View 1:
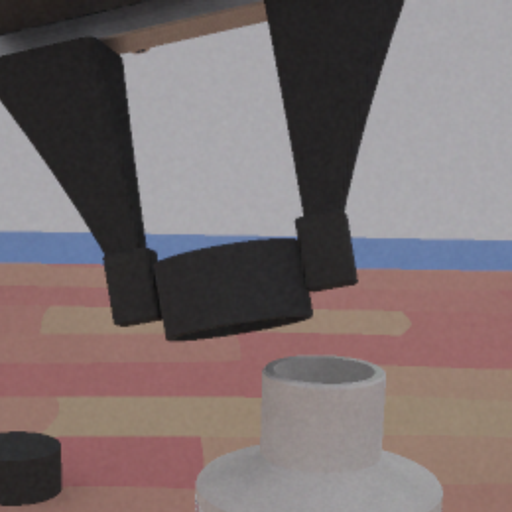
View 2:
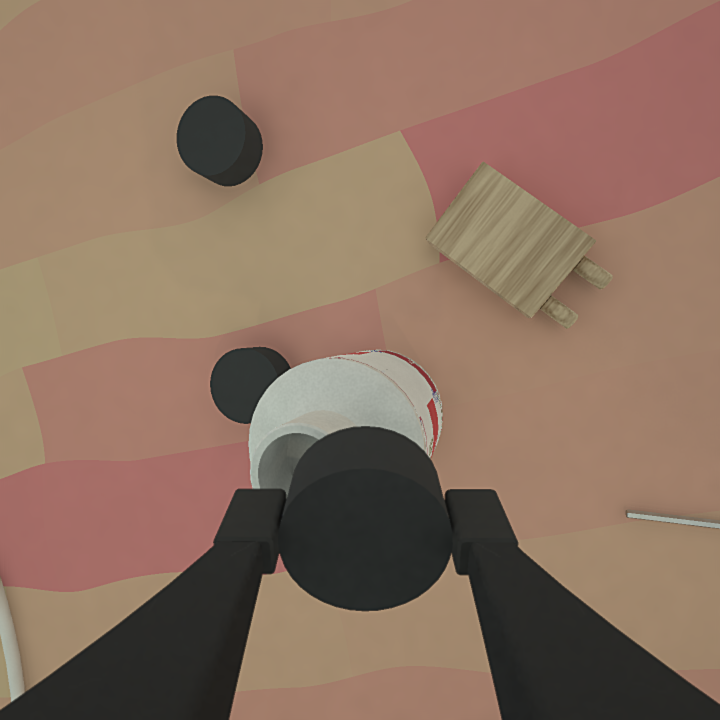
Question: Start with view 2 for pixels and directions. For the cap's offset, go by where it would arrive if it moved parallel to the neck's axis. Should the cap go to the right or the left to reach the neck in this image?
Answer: The left
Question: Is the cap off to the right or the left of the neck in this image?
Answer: The right
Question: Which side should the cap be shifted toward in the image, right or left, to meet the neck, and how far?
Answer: Left, 18.2 mm
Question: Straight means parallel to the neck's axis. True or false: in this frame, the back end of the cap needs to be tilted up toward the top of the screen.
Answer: True
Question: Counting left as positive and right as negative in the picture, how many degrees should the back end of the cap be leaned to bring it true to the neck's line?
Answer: 13°
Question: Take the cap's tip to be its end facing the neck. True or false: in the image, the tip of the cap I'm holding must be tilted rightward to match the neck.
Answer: True
